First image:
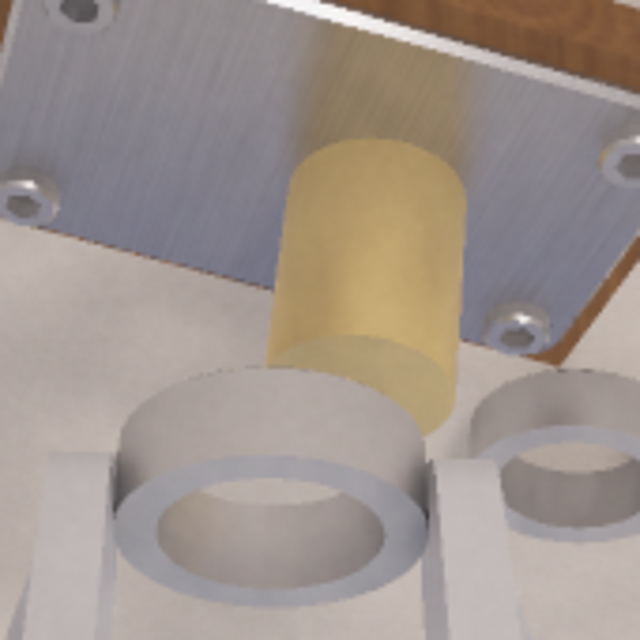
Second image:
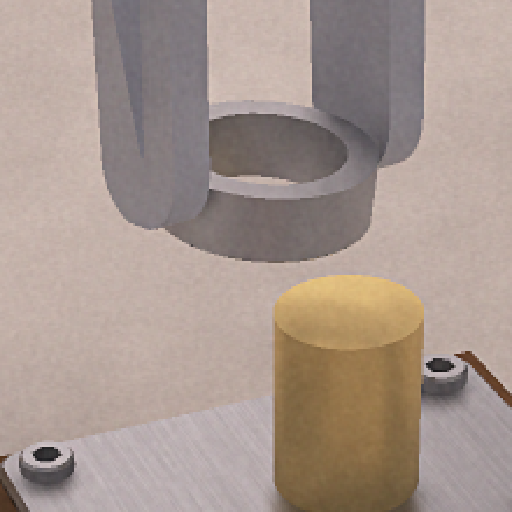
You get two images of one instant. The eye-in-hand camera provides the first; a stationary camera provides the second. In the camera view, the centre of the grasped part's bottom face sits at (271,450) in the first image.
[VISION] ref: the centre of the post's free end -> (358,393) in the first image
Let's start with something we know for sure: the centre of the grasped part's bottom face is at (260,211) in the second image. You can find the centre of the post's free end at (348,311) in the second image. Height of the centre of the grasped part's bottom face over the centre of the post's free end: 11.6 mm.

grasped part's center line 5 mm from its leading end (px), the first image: (270,505)
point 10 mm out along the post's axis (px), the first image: (348,492)
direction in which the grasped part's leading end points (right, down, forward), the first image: [0.03, -0.82, 0.57]
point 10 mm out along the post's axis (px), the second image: (349,232)
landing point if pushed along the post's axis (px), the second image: (260,303)
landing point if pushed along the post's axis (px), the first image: (286,333)
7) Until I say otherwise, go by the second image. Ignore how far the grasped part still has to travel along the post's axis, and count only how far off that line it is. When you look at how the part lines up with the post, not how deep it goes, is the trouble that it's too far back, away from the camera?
Yes
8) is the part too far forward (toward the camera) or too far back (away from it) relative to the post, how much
too far back, 2 mm
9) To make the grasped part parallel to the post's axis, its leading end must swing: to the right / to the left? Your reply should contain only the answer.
right
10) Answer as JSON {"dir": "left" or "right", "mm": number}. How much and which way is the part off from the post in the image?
{"dir": "left", "mm": 10}
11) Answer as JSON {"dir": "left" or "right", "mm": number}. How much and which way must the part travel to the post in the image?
{"dir": "right", "mm": 10}
